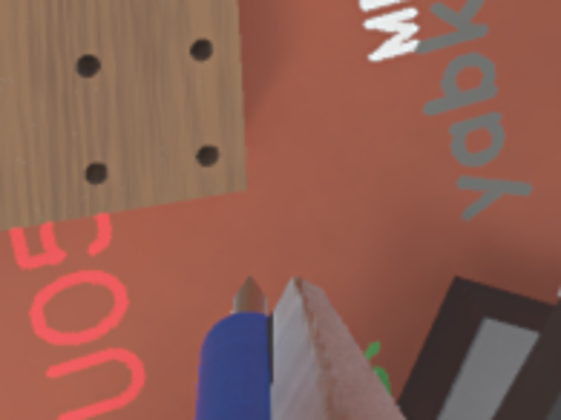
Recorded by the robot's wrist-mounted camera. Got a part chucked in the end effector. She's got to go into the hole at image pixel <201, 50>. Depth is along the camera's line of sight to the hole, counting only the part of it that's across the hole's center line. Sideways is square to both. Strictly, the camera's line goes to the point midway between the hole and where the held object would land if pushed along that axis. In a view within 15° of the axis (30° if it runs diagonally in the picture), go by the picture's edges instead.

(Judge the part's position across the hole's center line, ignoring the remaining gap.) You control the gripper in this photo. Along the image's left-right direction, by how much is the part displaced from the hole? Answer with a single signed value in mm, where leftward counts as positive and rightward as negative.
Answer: +11 mm

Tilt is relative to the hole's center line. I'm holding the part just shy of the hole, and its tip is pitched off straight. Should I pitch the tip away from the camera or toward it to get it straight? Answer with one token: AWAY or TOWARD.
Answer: TOWARD

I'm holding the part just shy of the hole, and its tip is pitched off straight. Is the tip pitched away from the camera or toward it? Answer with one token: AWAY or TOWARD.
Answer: AWAY

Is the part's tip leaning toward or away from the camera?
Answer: It's leaning away from the camera.

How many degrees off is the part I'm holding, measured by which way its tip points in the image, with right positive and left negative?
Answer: 11°
